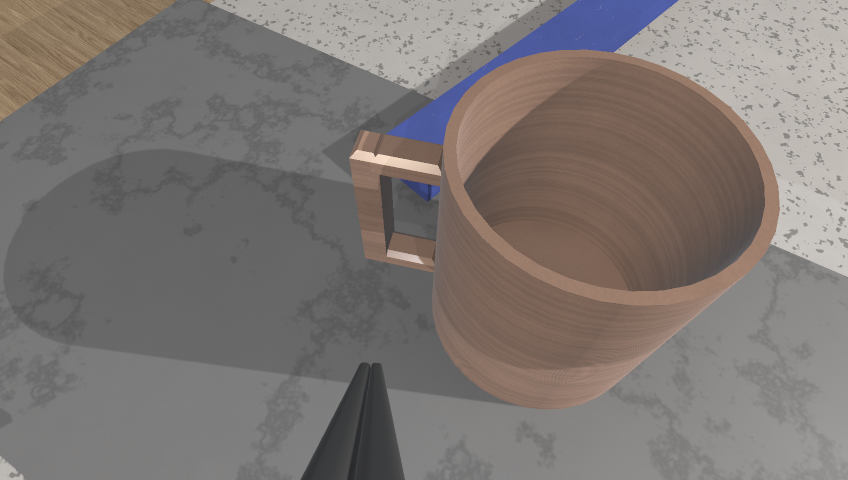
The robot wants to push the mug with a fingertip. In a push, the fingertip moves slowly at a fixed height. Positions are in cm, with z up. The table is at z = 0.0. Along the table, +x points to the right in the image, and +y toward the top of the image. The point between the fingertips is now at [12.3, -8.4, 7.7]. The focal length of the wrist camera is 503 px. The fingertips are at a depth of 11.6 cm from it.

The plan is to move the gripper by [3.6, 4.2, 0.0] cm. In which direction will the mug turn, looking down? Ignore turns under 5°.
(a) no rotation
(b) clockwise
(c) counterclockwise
a

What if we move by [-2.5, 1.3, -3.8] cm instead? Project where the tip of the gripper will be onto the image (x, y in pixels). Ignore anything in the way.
[300, 380]
